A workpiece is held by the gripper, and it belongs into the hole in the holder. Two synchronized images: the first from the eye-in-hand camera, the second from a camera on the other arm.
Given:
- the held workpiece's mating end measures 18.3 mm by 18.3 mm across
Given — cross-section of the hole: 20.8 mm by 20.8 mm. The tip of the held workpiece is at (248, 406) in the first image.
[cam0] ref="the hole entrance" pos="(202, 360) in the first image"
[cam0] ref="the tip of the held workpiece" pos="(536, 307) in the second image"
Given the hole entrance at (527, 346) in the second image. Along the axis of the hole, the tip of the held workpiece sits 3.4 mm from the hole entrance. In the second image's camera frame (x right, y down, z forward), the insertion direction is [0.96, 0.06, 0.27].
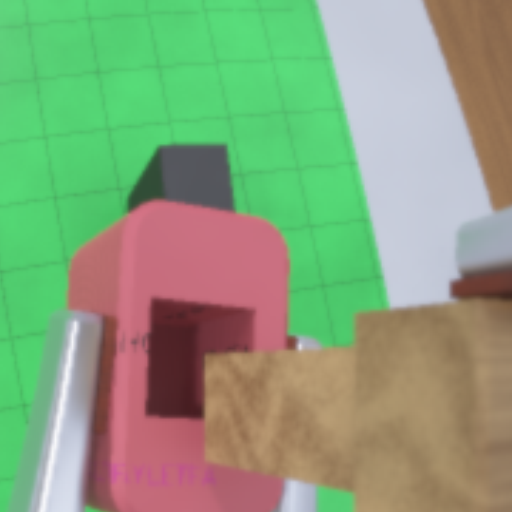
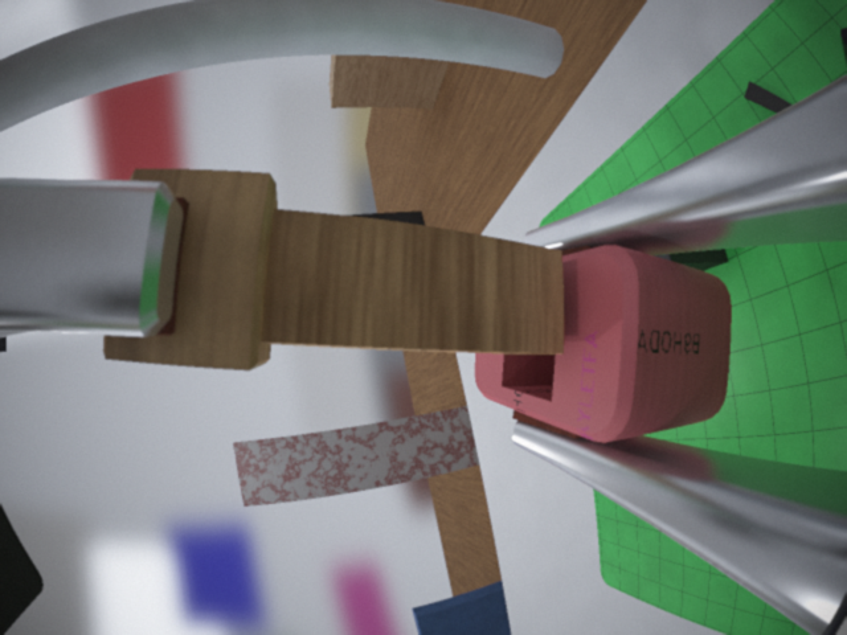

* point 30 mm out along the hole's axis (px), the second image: (392, 340)

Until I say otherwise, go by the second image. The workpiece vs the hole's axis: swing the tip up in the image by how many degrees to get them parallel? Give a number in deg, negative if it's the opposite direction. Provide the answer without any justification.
0

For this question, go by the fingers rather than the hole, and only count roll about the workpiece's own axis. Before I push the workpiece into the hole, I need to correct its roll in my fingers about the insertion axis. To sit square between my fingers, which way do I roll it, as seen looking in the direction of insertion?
Clockwise

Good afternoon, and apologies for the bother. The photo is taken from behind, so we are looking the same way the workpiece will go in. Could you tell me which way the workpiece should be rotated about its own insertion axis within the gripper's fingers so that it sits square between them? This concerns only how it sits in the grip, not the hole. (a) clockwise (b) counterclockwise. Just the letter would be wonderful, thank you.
a
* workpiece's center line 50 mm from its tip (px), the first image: (437, 419)
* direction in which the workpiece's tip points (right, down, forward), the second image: [0.95, 0.06, 0.31]
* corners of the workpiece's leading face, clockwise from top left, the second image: (513, 273), (562, 257), (564, 348), (513, 349)
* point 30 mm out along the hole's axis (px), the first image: (290, 347)

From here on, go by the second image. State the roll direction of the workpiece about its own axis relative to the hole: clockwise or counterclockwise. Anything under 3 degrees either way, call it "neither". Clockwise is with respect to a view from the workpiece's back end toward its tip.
counterclockwise

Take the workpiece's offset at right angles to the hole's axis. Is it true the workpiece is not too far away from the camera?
Yes
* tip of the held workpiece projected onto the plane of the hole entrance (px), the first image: (240, 407)

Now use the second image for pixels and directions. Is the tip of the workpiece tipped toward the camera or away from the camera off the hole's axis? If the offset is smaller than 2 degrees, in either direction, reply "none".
away

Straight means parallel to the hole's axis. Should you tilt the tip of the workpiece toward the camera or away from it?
toward
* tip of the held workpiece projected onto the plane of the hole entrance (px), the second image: (550, 308)
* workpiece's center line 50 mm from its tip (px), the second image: (263, 284)

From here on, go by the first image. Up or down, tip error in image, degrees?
Up 3°

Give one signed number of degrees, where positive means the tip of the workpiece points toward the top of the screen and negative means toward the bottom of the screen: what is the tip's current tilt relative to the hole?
3
